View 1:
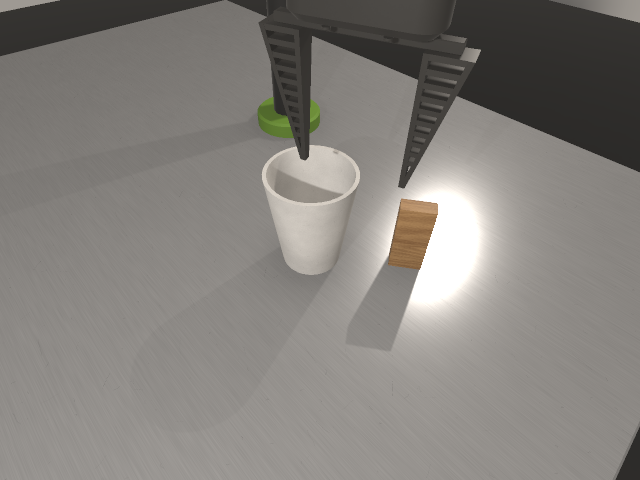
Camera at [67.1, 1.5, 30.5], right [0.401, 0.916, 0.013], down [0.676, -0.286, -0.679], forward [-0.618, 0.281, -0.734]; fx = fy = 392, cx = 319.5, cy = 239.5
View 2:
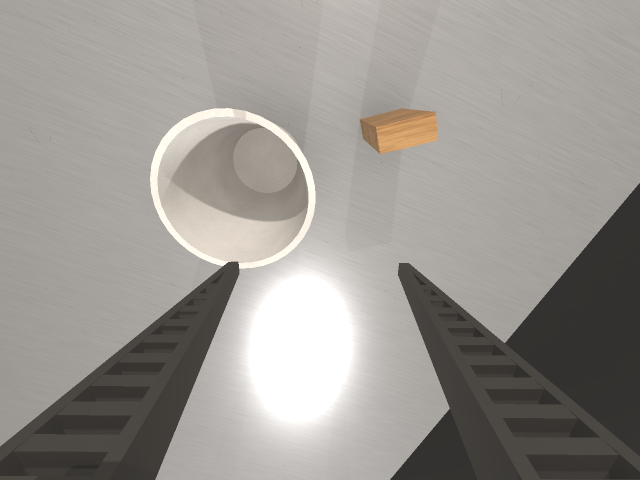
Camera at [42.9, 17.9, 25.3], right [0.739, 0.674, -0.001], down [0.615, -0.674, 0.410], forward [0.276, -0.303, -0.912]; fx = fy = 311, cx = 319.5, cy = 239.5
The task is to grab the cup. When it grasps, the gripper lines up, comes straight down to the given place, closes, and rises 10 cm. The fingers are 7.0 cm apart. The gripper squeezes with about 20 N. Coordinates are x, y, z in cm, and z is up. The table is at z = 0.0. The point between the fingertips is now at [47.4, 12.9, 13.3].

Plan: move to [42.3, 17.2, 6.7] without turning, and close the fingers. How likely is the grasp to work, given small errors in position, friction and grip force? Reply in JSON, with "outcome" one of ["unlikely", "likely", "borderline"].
{"outcome": "unlikely"}
